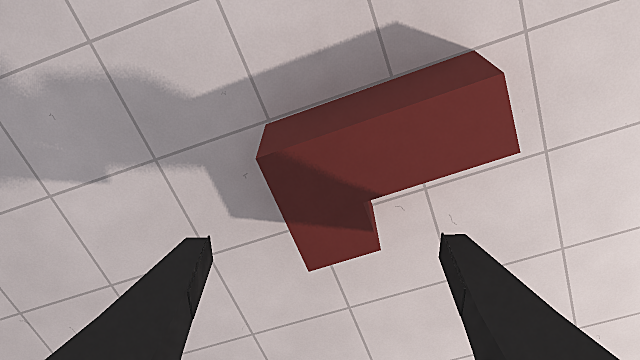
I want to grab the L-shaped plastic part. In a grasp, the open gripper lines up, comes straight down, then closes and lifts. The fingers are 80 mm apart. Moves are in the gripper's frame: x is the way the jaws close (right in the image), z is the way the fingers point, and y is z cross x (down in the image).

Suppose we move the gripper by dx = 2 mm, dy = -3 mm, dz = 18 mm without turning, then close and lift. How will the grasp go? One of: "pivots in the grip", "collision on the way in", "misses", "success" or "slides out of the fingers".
success

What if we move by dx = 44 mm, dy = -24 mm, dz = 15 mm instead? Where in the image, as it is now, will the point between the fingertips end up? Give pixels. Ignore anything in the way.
(448, 165)

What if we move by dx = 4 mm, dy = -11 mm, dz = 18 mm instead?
(335, 194)

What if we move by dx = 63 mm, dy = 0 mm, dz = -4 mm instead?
(509, 250)

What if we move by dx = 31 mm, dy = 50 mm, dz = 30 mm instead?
(395, 299)

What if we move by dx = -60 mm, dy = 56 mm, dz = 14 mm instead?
(187, 338)

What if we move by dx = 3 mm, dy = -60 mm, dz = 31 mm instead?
(331, 54)
